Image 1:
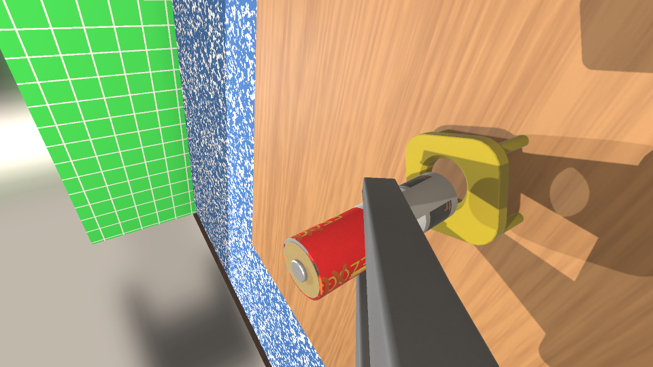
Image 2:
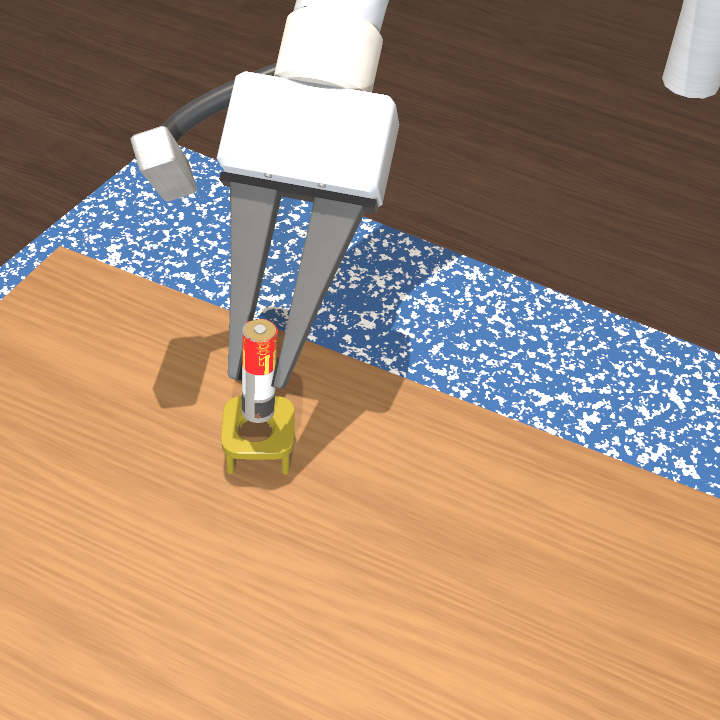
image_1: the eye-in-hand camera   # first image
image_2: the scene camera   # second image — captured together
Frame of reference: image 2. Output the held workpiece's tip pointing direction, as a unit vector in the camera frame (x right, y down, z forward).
[-0.08, 0.73, 0.67]

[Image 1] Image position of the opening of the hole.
[442, 183]

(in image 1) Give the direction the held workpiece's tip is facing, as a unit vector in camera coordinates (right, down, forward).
[0.78, -0.31, 0.55]

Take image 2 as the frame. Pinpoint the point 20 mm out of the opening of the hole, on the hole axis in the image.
[254, 406]

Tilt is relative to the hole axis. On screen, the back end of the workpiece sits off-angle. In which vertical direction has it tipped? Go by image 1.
Down

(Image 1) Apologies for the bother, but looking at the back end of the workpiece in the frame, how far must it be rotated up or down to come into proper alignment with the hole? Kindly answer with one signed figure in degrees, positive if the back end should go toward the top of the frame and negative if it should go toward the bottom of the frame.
+3.7°

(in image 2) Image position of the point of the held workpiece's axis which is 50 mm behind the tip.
[259, 354]

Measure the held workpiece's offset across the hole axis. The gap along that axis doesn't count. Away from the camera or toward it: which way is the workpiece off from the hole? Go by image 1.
toward

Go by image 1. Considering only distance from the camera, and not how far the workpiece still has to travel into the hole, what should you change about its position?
Move it farther from the camera

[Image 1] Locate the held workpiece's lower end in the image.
[435, 195]

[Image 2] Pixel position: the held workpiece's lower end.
[258, 411]

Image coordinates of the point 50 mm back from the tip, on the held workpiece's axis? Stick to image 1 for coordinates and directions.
[348, 243]

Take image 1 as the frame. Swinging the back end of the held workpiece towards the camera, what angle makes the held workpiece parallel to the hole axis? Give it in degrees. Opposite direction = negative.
-2.1

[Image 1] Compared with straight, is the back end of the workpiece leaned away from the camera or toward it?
Toward the camera

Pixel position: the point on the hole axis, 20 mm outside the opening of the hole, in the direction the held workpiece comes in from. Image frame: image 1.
[411, 195]

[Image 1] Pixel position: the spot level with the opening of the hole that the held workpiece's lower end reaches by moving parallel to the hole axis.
[450, 189]

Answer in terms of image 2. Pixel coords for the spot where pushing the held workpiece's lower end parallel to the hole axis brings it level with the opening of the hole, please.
[258, 421]

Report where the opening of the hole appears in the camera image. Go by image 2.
[255, 426]

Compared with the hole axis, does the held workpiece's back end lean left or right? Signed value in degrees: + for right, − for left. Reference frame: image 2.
+2.4

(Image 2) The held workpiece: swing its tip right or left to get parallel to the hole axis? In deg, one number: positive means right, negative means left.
+2.4
